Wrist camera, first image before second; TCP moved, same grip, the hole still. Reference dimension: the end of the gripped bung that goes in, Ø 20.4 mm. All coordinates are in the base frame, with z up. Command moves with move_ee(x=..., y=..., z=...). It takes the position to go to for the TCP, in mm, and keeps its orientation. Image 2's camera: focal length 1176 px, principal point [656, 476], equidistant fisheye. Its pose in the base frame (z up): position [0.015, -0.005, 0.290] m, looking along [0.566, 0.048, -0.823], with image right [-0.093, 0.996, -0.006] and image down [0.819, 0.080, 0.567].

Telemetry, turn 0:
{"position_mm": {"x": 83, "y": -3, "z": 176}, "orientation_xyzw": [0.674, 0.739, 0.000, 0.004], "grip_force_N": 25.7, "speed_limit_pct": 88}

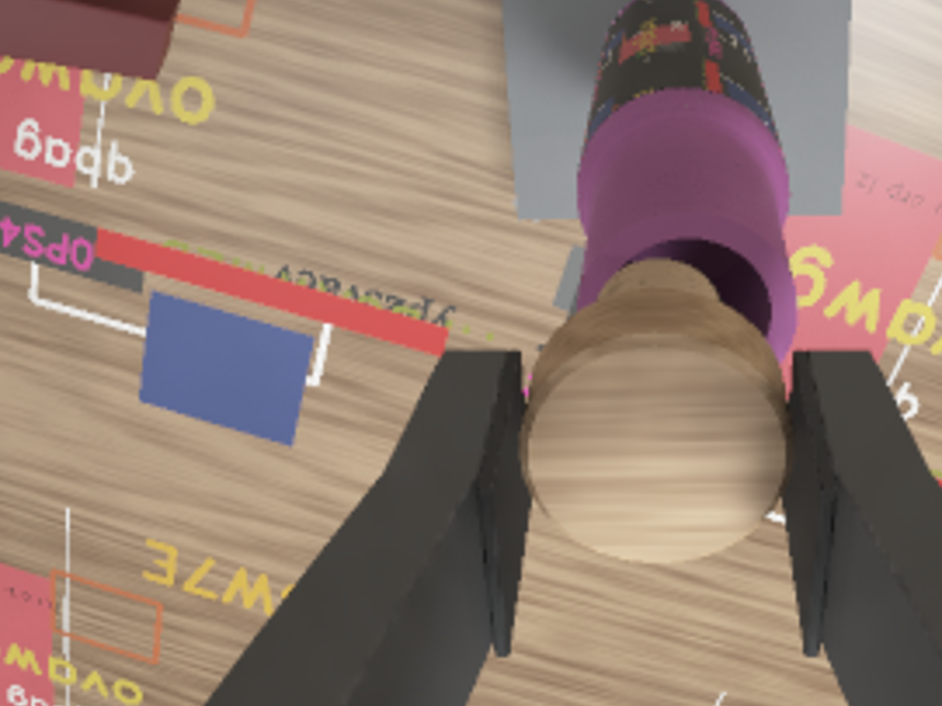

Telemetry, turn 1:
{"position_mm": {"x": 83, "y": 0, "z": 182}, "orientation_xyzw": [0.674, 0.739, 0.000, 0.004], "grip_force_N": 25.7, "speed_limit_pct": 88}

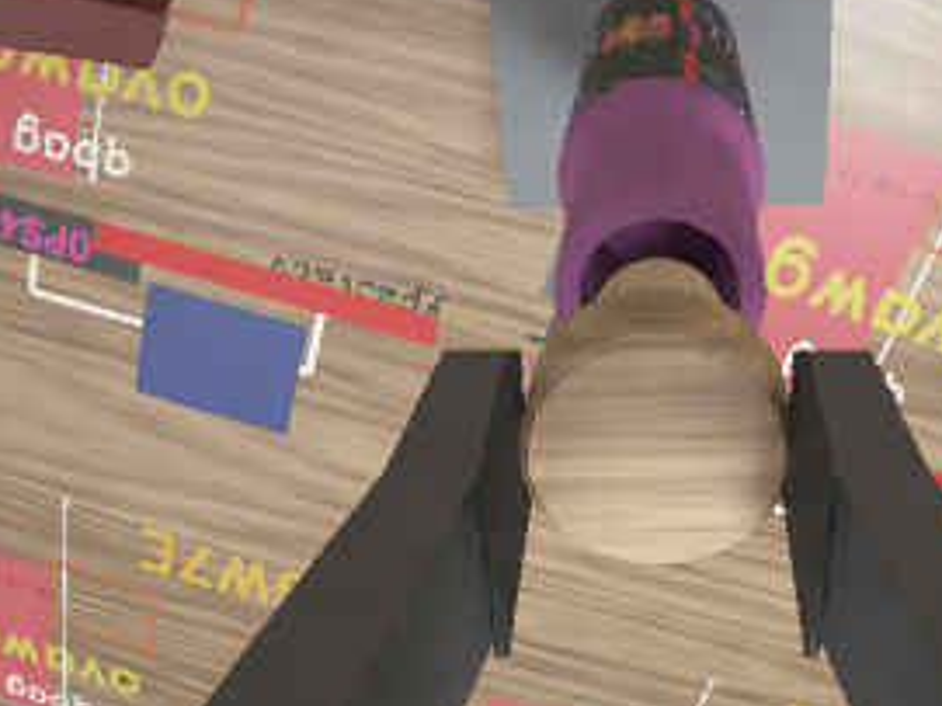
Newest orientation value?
[0.674, 0.739, 0.000, 0.004]

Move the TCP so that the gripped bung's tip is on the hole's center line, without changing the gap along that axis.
move_ee(x=83, y=0, z=182)
